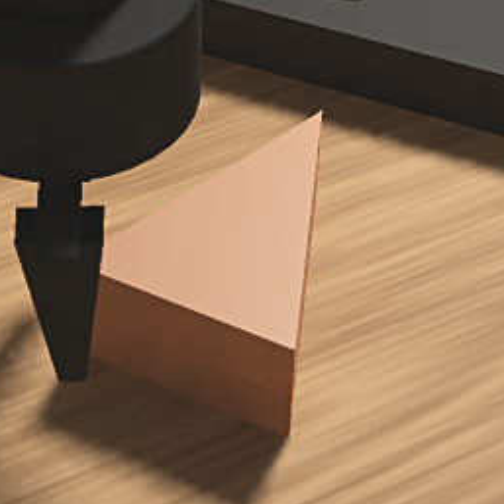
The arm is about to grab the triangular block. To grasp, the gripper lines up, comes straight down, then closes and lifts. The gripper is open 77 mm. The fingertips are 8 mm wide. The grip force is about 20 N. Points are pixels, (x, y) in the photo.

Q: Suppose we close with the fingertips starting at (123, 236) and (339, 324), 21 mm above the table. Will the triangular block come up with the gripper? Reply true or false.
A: true
